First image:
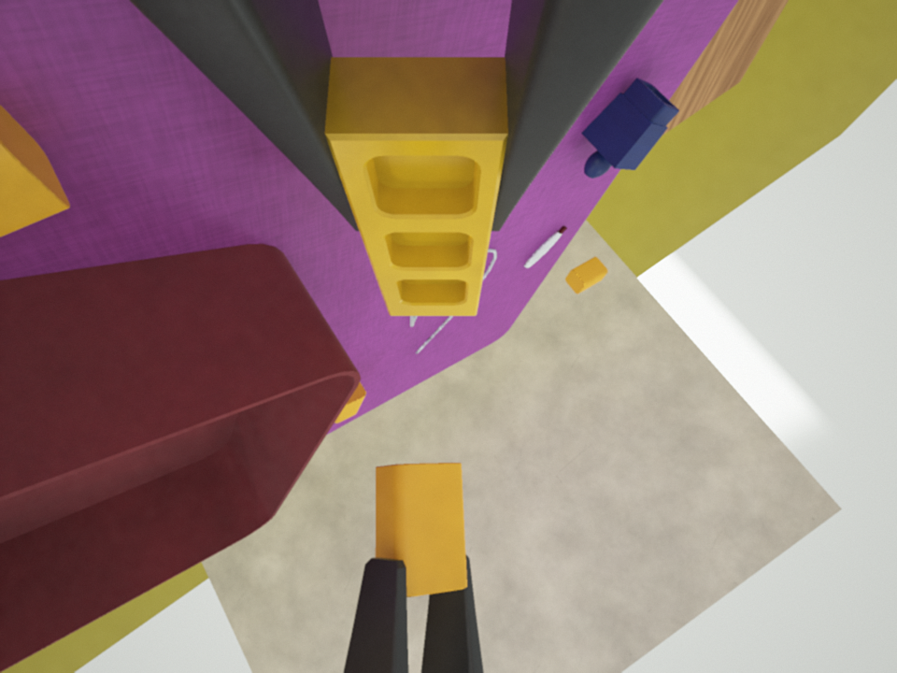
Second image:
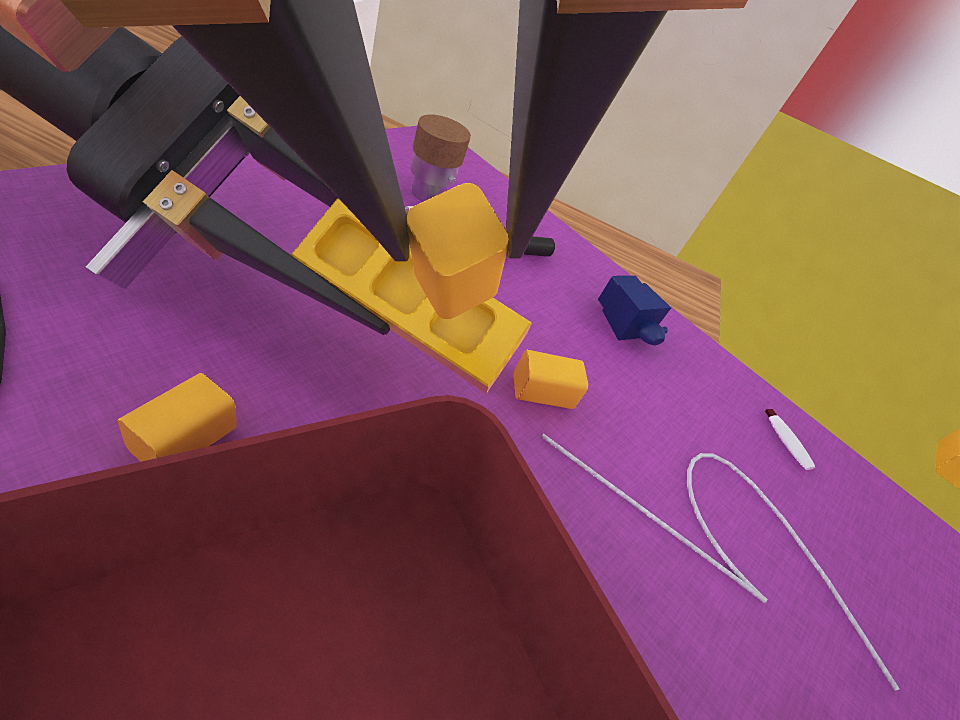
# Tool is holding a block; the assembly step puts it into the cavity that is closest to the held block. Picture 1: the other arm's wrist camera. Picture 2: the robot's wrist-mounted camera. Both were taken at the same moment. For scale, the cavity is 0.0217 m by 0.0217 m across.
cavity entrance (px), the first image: (432, 293)
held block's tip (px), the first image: (417, 464)
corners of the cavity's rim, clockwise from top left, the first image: (395, 280), (467, 280), (464, 304), (401, 304)
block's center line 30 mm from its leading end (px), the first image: (420, 577)
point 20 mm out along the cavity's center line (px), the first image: (431, 353)
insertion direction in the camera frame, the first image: [0.00, -0.96, 0.28]
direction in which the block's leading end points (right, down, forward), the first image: [-0.04, -0.96, 0.28]
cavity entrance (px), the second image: (462, 320)
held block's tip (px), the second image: (456, 279)
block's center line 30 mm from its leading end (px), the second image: (457, 232)
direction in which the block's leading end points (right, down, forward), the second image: [-0.05, 0.25, 0.97]
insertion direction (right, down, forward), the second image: [-0.03, 0.22, 0.97]
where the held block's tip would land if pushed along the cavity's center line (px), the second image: (457, 328)
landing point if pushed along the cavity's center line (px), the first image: (420, 293)
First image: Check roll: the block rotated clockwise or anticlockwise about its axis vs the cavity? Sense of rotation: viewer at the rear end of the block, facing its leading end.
clockwise
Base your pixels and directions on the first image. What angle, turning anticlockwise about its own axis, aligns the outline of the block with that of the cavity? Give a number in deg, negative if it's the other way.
+27
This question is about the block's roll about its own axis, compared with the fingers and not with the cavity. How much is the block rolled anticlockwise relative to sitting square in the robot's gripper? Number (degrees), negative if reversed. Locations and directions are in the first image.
+28
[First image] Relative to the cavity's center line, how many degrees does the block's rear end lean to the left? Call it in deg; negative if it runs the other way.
-2
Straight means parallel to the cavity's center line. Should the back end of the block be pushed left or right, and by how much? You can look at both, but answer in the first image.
Left, 2°
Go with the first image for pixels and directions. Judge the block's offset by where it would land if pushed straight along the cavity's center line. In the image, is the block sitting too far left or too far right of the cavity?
Left
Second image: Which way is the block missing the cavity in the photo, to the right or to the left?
It's missing it to the left.
